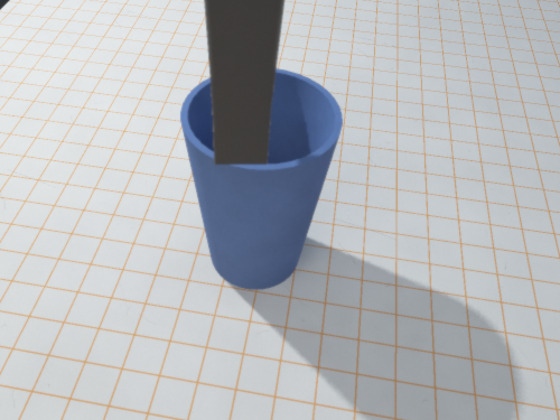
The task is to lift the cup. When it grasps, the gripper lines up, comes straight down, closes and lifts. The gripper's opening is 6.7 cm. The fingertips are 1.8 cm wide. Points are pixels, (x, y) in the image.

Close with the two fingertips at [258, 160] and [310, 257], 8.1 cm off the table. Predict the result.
It's held firmly, and lifts cleanly.
